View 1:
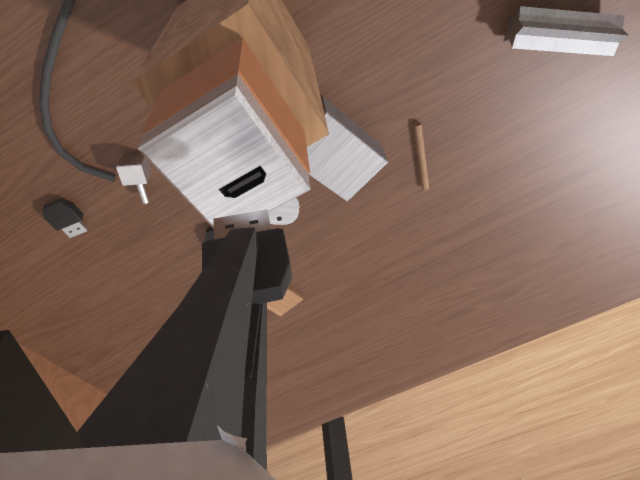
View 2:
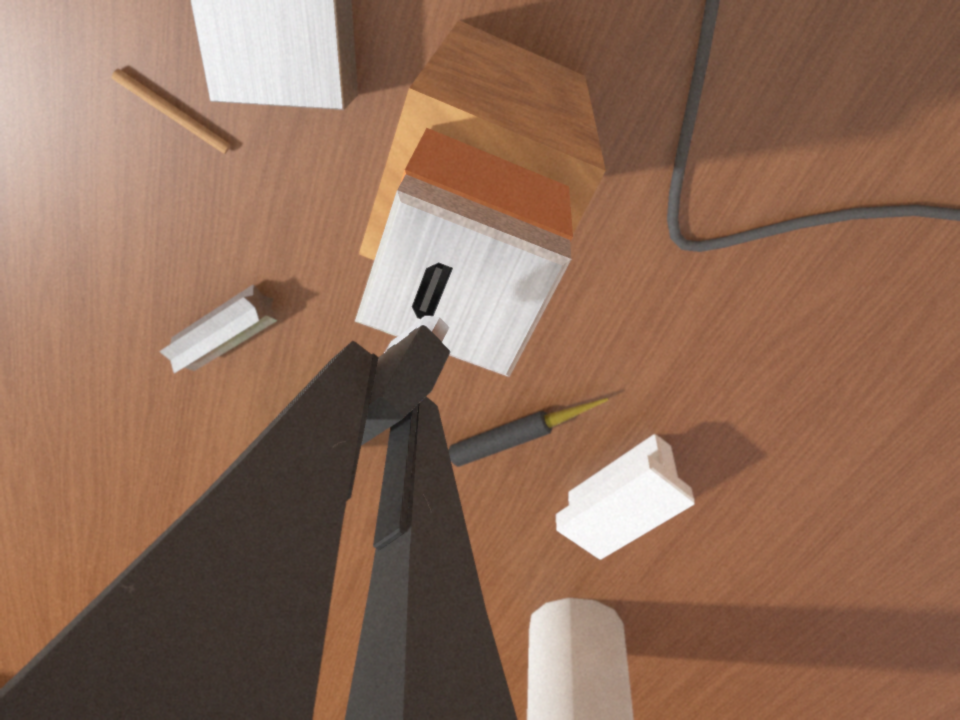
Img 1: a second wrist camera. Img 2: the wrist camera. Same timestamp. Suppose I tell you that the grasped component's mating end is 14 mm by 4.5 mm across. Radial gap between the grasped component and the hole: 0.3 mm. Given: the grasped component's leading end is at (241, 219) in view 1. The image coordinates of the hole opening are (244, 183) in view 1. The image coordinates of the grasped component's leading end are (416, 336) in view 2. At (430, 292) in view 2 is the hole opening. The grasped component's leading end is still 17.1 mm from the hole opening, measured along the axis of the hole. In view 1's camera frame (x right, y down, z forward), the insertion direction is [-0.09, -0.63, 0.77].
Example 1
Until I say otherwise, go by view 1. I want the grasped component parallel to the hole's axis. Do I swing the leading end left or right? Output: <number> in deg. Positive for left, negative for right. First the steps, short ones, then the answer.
Leading end at (241, 219)
10 mm back along its center line: (245, 246)
If it were straight, that would be at (240, 243)
The difference has a component of 5.0 px right
At about 4.14 px/mm, that's 5.0 / 4.14 = 1.2 mm
Its tail end leans asin(1.2 / 10) = 7° that way, so its leading end points left
Answer: -7
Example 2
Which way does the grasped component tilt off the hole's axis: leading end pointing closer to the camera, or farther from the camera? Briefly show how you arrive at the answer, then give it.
Leading end at (241, 219)
10 mm back along its center line: (245, 246)
If it were straight, that would be at (240, 243)
The difference has a component of 2.6 px farther from the camera
At about 3.14 px/mm, that's 2.6 / 3.14 = 0.8 mm
Its tail end leans asin(0.8 / 10) = 5° that way, so its leading end points closer to the camera
Answer: closer
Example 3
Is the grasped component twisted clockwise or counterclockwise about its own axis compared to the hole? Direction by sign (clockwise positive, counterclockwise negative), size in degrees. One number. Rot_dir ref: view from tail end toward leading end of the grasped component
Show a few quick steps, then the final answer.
Across its leading end, its midline runs from (215, 224) to (268, 214)
Matched to the hole, that would run from (220, 232) to (264, 206)
So it's rolled about 26° clockwise
Answer: 26
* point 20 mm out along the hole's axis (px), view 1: (241, 225)
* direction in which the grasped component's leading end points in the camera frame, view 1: [-0.19, -0.70, 0.69]
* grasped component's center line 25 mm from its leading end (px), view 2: (368, 420)
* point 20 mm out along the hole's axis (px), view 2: (414, 345)
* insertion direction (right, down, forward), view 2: [0.08, -0.57, 0.82]
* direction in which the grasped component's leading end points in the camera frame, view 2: [0.22, -0.55, 0.81]
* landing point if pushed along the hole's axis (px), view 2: (429, 291)
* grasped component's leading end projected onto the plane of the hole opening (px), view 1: (244, 184)
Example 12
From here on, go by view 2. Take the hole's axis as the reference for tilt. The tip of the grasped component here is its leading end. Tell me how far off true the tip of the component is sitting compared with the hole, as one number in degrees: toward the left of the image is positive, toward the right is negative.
-8°
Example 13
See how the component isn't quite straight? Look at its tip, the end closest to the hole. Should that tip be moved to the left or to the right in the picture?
Left
